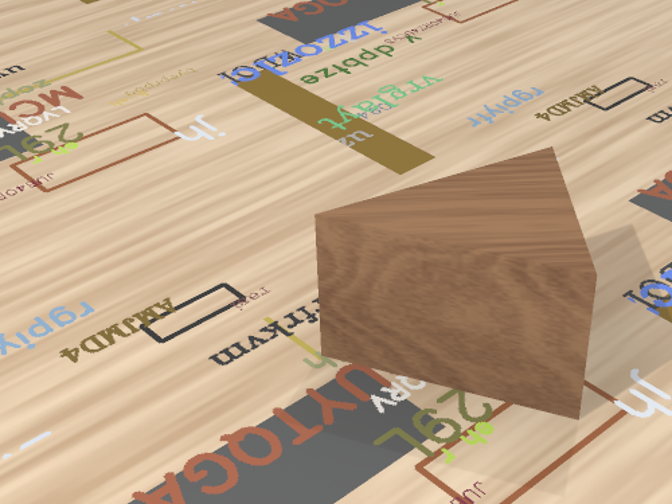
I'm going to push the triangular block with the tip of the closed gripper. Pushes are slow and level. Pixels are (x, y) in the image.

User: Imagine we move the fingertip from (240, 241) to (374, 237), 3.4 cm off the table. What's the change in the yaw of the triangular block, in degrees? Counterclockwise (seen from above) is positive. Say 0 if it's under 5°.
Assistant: 0
